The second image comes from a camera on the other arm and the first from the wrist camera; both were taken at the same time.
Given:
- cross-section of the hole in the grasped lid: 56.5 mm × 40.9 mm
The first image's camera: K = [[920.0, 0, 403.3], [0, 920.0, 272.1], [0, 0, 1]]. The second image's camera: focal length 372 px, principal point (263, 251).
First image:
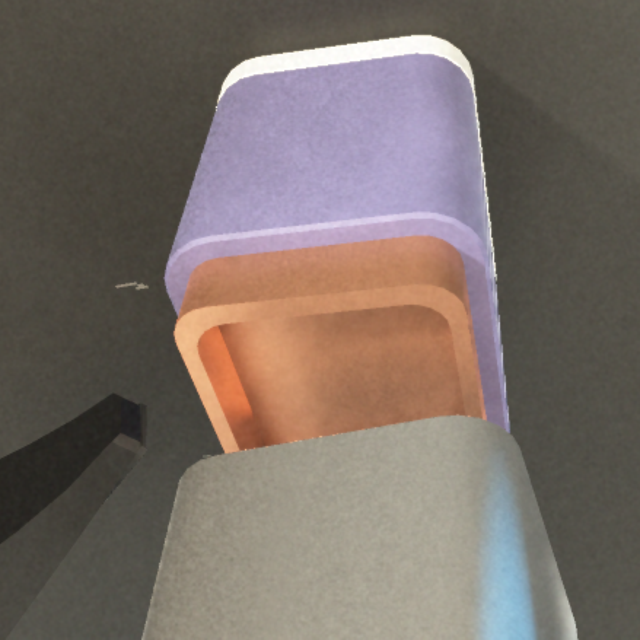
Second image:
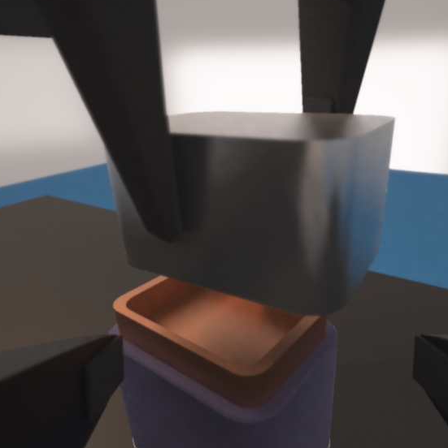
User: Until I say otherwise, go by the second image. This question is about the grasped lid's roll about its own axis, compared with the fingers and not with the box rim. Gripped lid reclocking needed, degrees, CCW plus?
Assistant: -17°
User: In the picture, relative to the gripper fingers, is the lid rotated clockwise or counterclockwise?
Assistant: It's rotated counterclockwise.
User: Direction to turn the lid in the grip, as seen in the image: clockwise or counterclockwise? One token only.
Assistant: clockwise
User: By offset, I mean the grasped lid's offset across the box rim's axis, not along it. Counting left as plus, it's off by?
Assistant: -11 mm
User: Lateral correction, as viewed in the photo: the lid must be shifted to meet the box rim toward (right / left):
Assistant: Left
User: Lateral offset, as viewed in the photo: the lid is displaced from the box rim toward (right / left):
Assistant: Right
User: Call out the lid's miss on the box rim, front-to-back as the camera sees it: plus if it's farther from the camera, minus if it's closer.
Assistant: -2 mm
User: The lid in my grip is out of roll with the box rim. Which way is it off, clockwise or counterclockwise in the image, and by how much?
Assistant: Counterclockwise, by 7°.
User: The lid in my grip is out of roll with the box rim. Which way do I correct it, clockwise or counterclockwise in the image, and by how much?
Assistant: Clockwise, by 7°.
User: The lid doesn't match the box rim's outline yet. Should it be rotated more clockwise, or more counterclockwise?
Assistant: It should be rotated more clockwise.
